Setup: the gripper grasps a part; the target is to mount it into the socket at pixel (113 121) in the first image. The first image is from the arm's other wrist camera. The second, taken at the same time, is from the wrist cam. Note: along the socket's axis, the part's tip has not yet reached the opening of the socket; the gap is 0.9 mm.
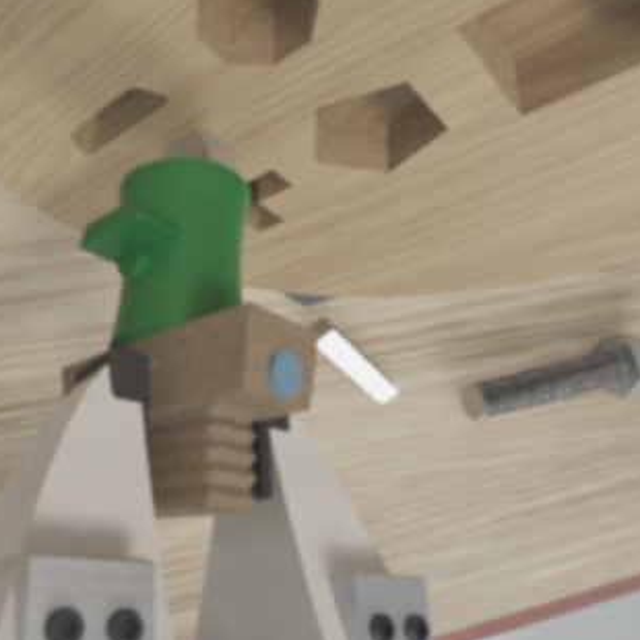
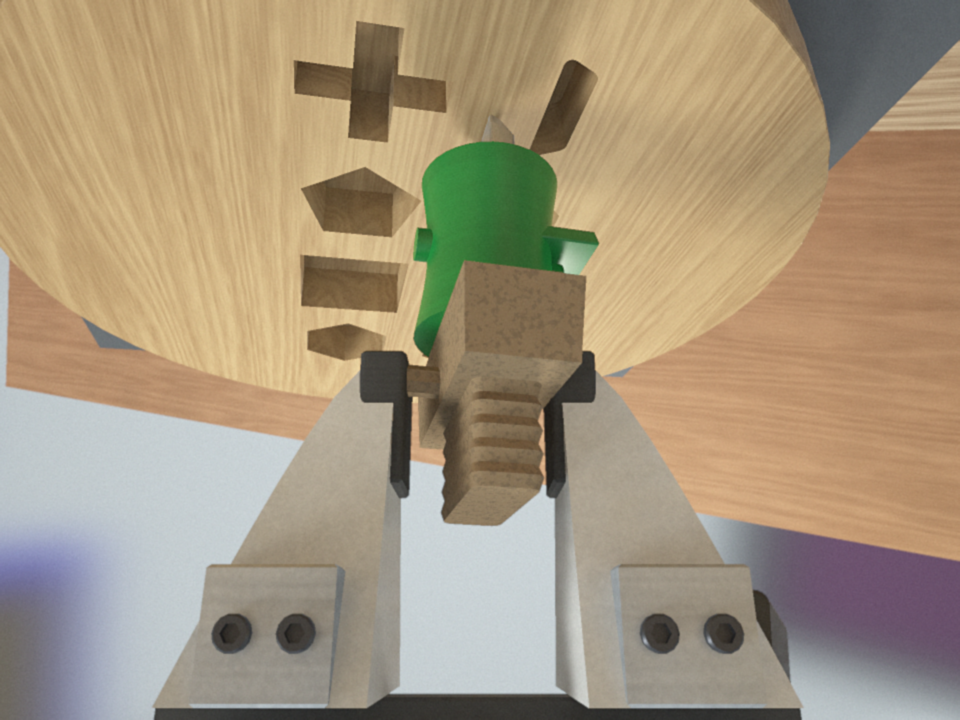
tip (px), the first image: [185, 140]
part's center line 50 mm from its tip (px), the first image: [179, 366]
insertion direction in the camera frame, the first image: [0.06, -0.94, 0.33]
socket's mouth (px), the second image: [563, 113]
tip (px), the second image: [489, 135]
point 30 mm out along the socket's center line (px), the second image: [576, 239]
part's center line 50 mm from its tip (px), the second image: [488, 355]
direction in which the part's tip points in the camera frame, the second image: [0.01, -0.91, 0.42]
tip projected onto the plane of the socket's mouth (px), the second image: [489, 131]
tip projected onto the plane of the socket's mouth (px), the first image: [186, 137]
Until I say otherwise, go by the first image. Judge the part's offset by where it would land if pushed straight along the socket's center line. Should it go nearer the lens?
Yes
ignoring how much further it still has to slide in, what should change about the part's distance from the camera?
make it closer
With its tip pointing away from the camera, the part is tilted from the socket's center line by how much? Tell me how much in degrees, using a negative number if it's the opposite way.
-1.3
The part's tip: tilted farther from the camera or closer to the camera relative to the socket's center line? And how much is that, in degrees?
closer, 1.3°
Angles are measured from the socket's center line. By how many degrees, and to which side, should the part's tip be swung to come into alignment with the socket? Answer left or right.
2.1 degrees, right
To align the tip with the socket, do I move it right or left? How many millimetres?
left, 15 mm
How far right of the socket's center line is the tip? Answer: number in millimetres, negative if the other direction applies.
15
